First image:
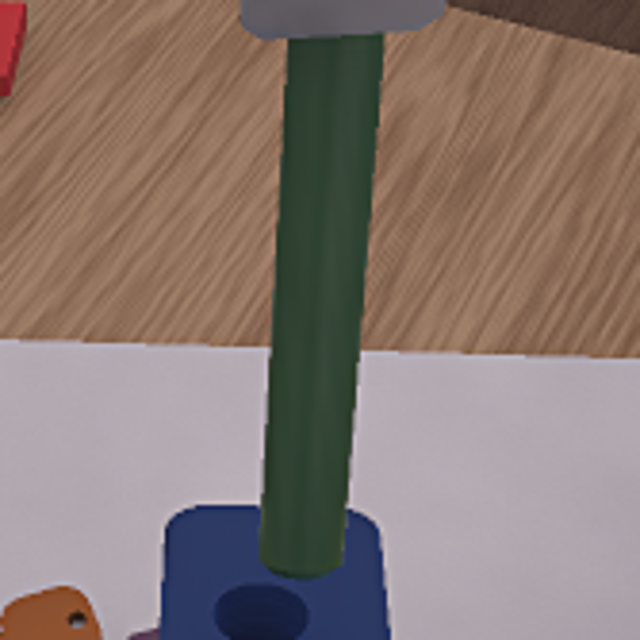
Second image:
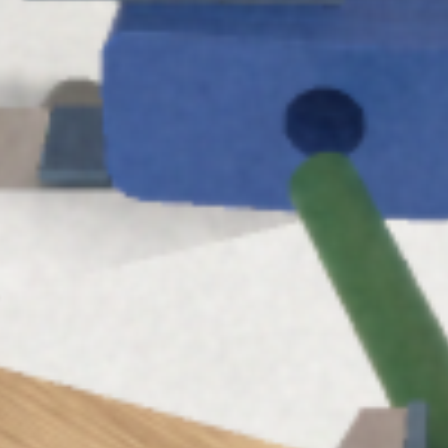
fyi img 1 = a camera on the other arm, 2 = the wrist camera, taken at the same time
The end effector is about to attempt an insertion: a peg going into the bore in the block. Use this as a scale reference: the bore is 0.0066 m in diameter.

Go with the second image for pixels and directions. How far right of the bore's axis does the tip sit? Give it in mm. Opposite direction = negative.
0.4

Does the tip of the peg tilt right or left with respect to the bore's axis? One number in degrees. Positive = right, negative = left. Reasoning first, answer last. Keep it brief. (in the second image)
Tip at (320, 178)
20 mm back along its center line: (399, 333)
If it were straight, that would be at (293, 336)
The difference has a component of 104.1 px right
At about 14.22 px/mm, that's 104.1 / 14.22 = 7.3 mm
Its rear end leans asin(7.3 / 20) = 21° that way, so its tip points left
=> -21

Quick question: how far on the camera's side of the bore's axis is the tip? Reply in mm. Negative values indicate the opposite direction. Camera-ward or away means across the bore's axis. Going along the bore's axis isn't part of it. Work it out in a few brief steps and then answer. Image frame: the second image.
The second image: tip at (320, 178), bore at (324, 124)
The first image: tip at (299, 569), bore at (260, 614)
Let g be the gap along the axis, d the offset away from the second image's camera, and s the offset to the right in the second image
s ≈ 0.4 mm
In the second image it looks 4.1 mm out along the axis: 0.53 g + 0.85 d = 4.1
In the first image it looks 3.2 mm out along the axis: 0.74 g - 0.03 d + 0.67 s = 3.2
Solving: g = 4.1 mm, d = 2.3 mm
=> -2.3
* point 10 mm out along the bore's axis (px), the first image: (270, 499)
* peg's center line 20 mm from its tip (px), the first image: (320, 259)
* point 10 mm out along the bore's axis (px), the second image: (312, 195)
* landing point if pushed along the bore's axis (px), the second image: (325, 149)
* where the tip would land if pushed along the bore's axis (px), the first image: (294, 614)
